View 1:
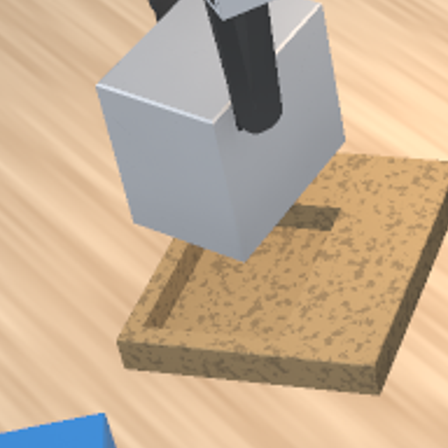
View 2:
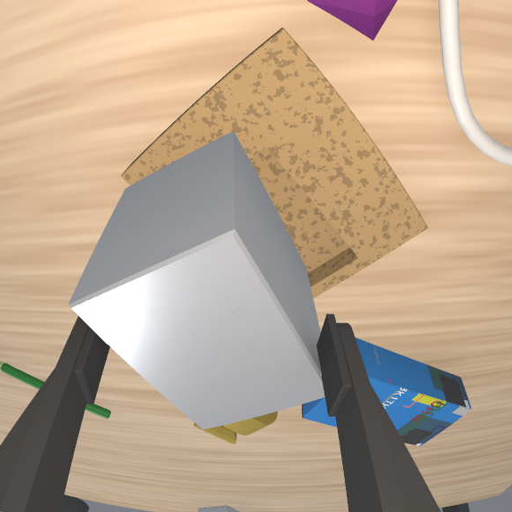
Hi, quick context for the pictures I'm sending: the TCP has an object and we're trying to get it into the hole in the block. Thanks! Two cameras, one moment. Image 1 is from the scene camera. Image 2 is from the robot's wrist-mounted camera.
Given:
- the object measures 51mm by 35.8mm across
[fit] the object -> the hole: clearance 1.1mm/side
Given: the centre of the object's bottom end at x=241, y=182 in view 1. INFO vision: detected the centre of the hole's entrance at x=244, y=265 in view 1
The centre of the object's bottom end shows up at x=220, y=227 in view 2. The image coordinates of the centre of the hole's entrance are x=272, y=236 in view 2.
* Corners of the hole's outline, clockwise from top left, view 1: x=214, y=197, x=341, y=208, x=278, y=340, x=142, y=326
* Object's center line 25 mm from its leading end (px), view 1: x=227, y=116
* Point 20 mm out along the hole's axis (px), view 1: x=231, y=209
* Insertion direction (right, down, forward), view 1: [0.07, 0.78, 0.62]
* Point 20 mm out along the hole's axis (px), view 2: x=272, y=271
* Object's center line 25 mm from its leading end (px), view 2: x=218, y=279
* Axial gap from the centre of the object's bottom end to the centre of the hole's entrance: 13 mm
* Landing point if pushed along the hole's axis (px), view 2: x=225, y=207
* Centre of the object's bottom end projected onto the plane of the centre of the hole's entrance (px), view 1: x=250, y=219
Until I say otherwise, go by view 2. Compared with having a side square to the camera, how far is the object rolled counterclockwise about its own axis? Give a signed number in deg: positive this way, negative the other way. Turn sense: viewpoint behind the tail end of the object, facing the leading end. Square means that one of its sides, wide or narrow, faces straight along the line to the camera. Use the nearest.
31
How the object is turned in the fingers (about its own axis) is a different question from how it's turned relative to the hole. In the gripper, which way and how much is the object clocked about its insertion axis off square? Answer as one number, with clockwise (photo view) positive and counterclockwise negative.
-31°
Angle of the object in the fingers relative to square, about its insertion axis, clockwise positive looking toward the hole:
-31°
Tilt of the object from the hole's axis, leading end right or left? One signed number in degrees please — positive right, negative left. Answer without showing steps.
-5
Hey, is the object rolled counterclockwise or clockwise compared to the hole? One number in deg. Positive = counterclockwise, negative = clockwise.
-14
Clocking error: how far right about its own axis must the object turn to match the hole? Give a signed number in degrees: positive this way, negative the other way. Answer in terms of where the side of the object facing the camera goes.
-14
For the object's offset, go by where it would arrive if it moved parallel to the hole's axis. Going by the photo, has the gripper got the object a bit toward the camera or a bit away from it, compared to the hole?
A bit toward the camera, 9 mm.
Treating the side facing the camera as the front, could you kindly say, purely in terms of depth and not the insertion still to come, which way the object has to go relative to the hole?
Toward the back
